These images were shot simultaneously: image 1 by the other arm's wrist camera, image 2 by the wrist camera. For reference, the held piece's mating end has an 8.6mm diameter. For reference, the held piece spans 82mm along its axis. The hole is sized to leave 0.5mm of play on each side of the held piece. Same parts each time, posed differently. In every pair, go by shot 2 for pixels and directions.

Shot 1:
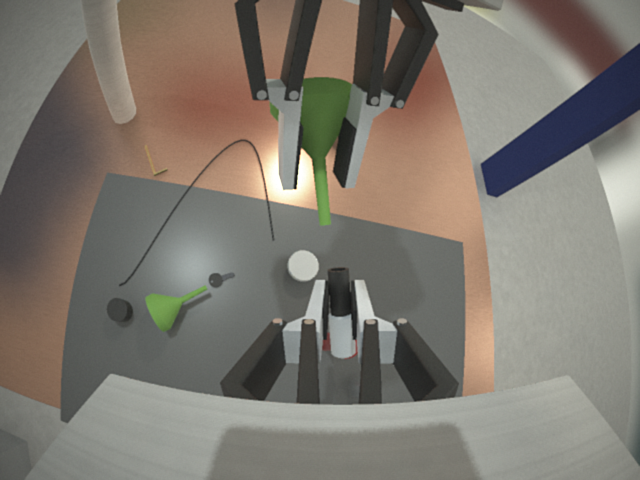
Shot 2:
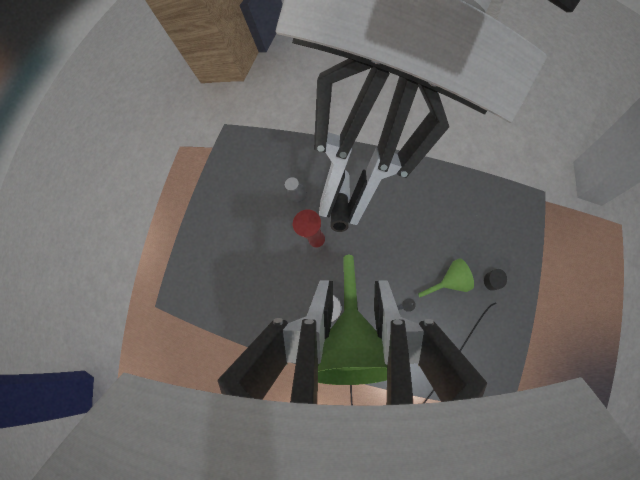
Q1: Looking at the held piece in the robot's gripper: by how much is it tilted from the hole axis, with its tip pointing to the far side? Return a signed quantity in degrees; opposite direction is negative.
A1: 0
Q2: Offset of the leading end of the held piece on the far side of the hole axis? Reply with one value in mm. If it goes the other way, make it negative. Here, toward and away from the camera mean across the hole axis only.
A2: -1
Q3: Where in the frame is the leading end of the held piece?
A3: x=348, y=257
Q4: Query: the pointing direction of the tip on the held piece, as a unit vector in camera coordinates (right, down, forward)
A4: [-0.01, -0.80, 0.60]
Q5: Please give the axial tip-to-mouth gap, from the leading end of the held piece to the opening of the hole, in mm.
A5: 29 mm

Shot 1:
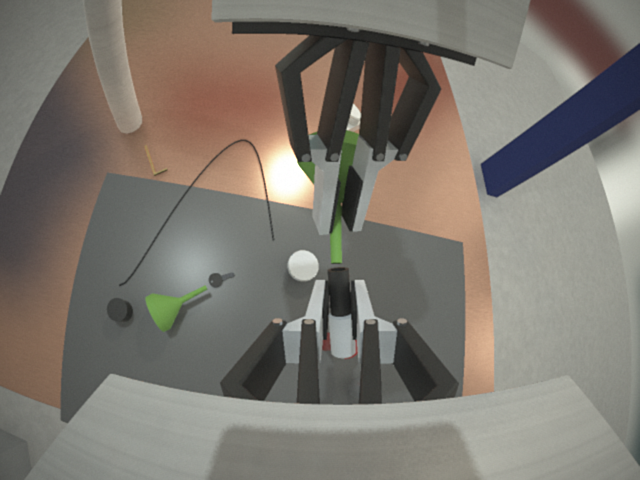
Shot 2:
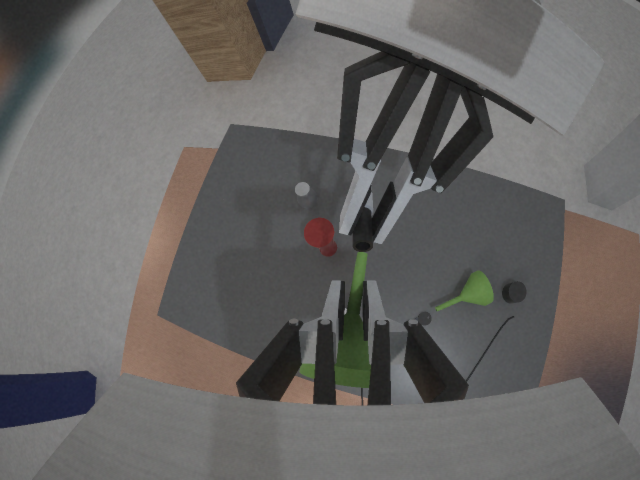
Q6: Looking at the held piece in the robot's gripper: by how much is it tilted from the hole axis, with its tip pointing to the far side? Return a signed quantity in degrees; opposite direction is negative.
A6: -18
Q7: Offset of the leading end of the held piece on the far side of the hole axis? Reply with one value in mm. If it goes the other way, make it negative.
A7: 4
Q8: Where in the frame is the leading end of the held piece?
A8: x=362, y=253
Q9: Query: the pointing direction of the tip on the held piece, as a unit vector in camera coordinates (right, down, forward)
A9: [0.17, -0.94, 0.29]
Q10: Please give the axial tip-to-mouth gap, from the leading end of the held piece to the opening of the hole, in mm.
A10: 3 mm

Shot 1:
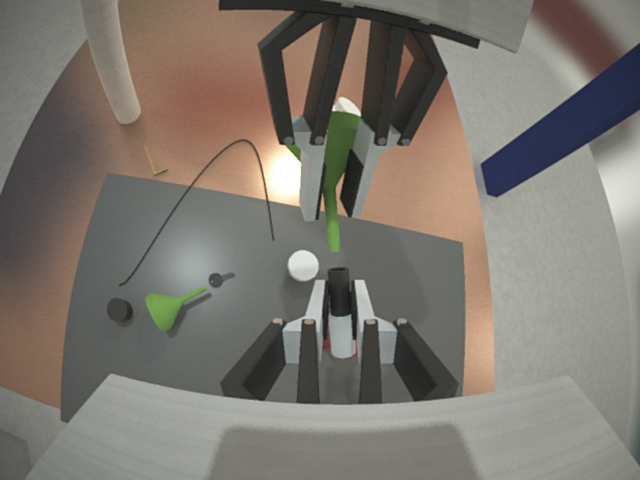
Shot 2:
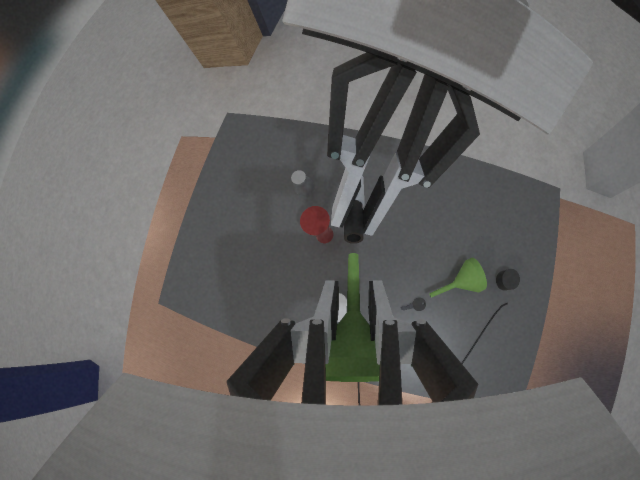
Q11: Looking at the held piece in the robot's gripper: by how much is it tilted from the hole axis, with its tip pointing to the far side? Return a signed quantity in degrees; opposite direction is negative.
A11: -4
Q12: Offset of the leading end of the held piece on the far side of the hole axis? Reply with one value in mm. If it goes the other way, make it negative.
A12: 5
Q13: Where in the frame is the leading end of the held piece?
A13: x=353, y=255
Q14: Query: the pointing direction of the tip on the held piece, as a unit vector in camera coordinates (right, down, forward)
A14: [0.03, -0.87, 0.49]
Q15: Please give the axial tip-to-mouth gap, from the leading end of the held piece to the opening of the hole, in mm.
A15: 11 mm

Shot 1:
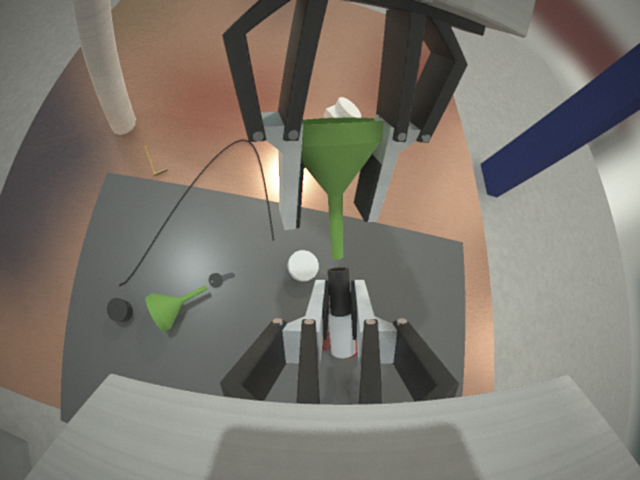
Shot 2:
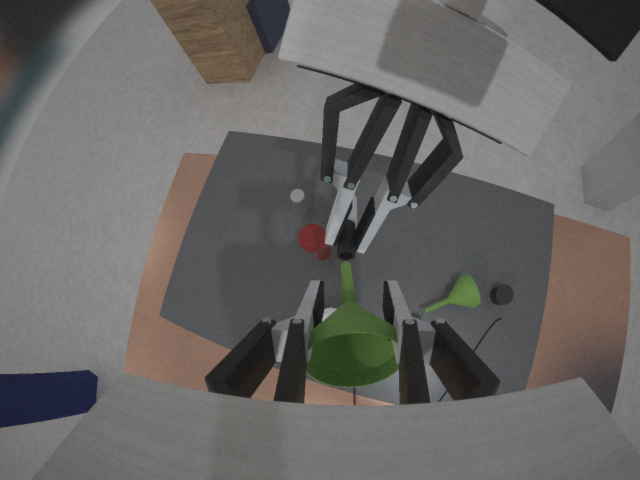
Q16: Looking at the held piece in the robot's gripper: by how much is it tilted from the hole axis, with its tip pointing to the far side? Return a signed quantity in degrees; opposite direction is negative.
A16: 19
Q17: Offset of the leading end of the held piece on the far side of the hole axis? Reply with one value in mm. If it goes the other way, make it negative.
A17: 0
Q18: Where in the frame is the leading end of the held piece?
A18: x=345, y=265
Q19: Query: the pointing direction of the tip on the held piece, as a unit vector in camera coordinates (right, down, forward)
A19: [-0.01, -0.56, 0.83]
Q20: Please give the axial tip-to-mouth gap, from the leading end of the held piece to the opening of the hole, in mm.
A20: 8 mm
